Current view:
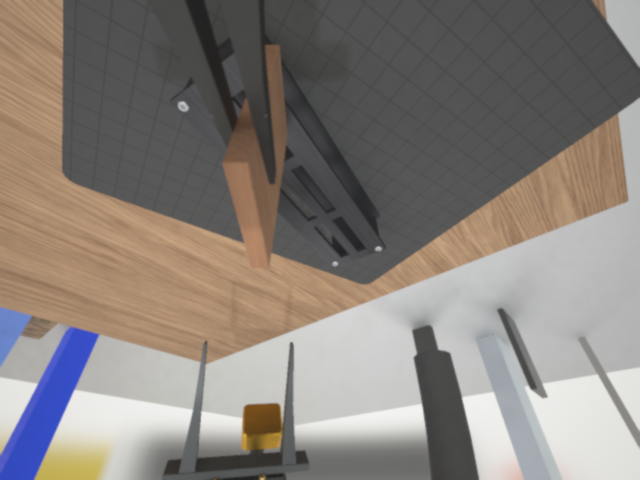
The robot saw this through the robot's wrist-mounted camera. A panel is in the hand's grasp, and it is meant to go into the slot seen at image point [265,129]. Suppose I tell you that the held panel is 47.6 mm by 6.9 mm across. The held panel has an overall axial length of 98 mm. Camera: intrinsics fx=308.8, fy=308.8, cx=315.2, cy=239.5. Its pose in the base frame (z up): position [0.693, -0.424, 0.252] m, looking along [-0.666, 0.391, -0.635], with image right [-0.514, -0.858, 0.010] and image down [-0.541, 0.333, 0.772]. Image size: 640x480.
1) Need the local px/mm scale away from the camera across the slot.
1.5

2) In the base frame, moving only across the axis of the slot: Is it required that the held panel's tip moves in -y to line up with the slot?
No

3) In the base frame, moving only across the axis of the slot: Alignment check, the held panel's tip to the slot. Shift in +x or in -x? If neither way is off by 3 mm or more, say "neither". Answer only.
-x

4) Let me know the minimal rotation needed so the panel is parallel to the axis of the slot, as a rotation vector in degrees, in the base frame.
[0, -3, 0]

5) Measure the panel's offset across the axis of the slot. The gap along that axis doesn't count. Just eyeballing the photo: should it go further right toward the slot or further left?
It should go further left.

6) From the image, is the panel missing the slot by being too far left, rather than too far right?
No

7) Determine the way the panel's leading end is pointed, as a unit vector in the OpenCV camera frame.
[0.01, -0.75, 0.67]

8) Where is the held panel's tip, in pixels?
(277, 95)

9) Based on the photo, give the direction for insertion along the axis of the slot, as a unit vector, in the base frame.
[0.00, 0.00, -1.00]

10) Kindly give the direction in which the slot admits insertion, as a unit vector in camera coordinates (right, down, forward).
[-0.01, -0.77, 0.64]

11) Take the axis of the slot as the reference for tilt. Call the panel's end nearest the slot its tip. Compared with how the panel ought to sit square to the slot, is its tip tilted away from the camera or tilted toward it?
Away from the camera

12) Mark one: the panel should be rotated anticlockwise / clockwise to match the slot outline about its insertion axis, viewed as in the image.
anticlockwise

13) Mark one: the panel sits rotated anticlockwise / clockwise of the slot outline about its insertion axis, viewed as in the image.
clockwise

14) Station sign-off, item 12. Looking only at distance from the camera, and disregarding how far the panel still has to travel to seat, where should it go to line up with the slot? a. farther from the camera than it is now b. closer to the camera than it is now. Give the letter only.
a

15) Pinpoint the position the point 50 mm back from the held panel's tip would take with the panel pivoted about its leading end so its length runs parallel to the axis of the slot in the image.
(269, 149)

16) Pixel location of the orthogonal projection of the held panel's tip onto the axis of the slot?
(265, 131)

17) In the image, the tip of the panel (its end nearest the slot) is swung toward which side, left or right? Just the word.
right

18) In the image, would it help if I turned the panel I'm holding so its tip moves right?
No

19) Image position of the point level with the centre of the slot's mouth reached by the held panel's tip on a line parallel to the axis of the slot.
(277, 93)

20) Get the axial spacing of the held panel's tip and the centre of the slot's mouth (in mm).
2.4 mm
